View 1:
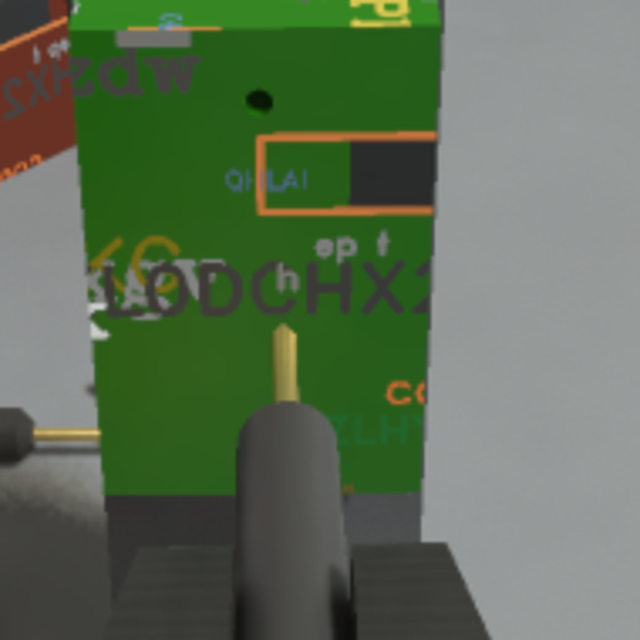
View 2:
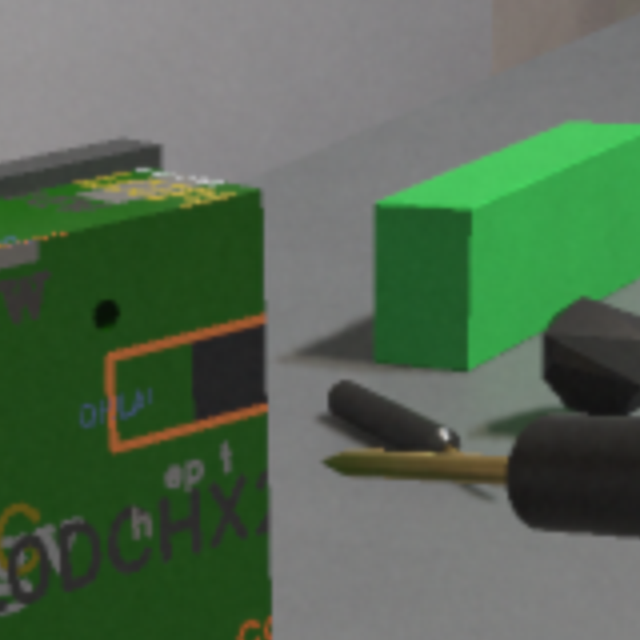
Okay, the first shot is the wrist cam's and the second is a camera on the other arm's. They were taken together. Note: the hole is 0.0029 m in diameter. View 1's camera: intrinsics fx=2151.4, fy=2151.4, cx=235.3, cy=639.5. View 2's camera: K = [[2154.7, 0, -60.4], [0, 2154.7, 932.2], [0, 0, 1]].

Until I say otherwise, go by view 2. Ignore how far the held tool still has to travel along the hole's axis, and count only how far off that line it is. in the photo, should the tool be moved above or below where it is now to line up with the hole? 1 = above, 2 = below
1

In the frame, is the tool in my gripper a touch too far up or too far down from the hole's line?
down

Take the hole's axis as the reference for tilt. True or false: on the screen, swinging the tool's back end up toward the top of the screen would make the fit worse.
True

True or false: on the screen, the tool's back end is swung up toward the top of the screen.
True

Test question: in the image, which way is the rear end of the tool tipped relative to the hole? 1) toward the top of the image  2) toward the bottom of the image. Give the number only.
1

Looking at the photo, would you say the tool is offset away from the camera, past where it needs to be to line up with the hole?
Yes

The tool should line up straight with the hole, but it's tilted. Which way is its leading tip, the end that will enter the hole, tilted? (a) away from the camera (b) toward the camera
a
